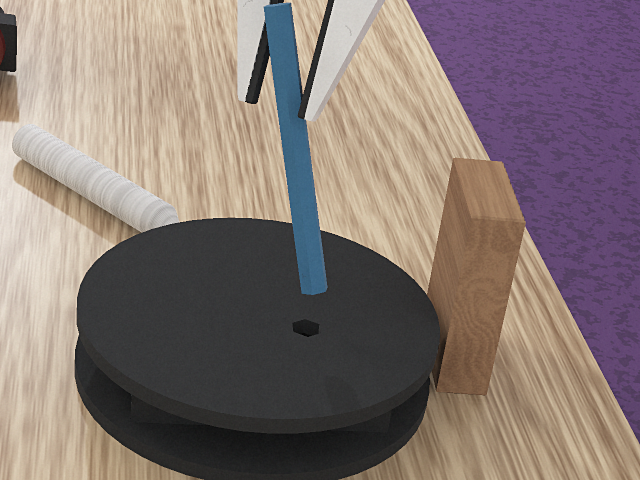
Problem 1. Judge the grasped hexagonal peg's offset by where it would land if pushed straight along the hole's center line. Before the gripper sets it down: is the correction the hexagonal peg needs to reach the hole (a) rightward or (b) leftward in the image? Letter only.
b
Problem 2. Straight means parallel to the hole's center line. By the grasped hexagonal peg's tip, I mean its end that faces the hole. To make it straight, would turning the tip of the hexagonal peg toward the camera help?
No
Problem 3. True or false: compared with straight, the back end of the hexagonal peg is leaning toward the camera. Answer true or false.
false
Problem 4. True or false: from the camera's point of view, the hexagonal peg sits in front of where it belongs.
True
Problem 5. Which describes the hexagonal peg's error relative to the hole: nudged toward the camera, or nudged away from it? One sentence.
It's nudged toward the camera.
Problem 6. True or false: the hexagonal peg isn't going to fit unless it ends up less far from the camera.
False
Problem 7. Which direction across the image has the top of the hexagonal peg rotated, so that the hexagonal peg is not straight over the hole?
Left
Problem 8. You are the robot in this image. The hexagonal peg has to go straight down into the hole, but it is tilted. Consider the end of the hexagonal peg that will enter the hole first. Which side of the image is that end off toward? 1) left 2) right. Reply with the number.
2
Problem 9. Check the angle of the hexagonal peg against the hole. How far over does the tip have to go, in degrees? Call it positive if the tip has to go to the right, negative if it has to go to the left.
-15°
